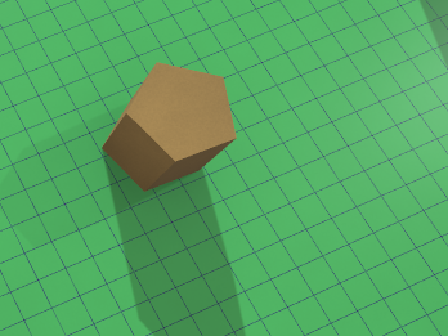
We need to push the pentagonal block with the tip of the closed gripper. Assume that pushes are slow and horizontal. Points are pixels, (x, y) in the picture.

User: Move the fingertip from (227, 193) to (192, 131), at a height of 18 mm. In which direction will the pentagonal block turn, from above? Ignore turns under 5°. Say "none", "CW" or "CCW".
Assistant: CCW
